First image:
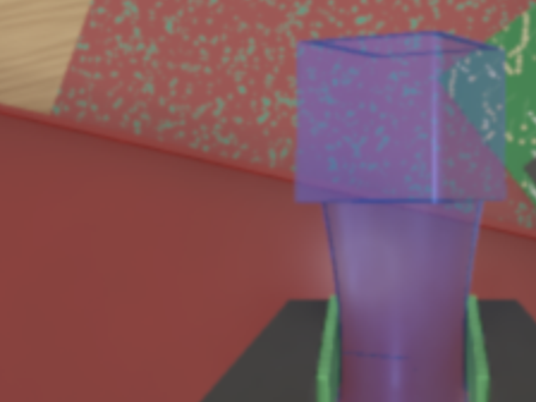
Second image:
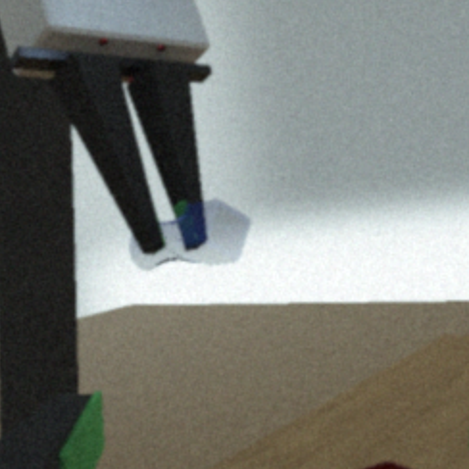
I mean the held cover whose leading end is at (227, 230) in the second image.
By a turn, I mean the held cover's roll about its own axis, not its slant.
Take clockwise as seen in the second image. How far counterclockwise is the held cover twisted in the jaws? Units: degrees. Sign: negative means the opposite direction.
-28
